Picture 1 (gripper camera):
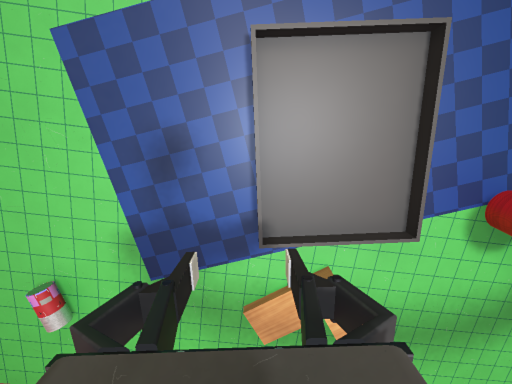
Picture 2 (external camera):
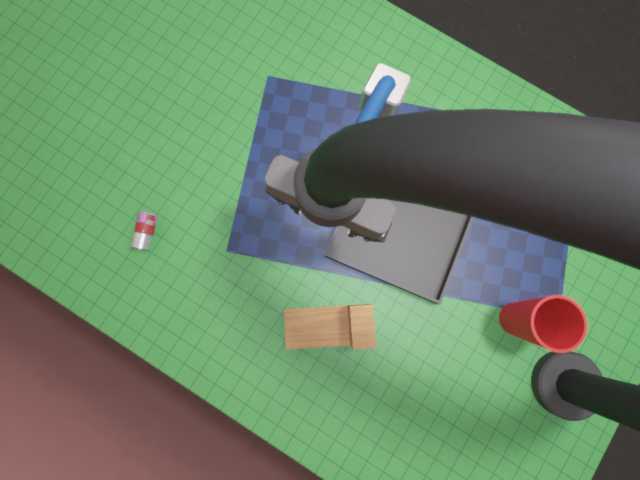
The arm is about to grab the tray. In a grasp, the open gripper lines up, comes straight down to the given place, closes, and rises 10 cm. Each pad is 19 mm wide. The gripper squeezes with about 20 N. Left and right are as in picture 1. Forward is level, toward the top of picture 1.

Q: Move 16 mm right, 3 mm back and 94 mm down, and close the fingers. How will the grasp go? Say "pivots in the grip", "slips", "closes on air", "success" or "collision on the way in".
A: success

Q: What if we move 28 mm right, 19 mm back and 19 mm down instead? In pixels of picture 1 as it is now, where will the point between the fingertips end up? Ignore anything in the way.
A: (279, 271)
